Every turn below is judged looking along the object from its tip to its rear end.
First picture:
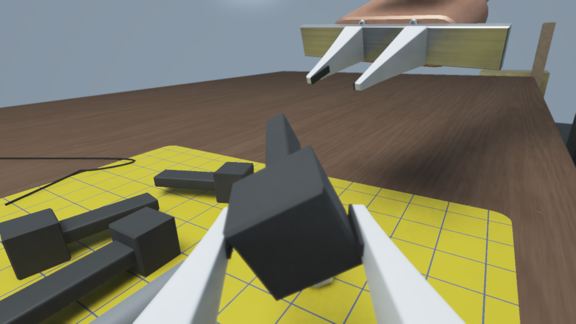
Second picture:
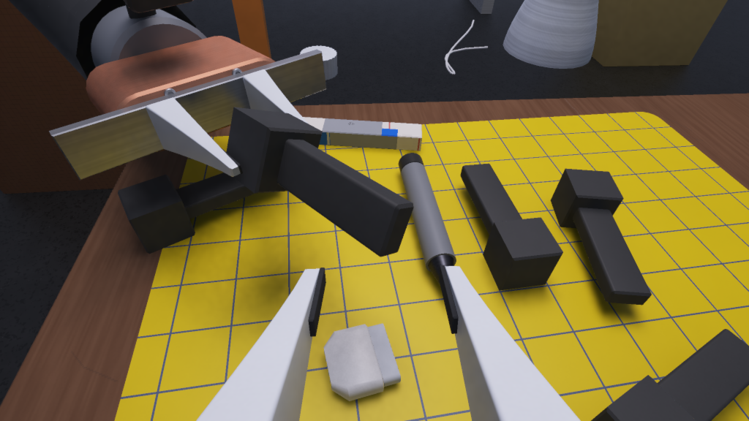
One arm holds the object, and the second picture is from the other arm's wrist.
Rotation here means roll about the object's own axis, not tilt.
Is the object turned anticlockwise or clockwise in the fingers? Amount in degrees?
26° clockwise
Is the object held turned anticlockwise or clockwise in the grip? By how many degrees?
26° clockwise
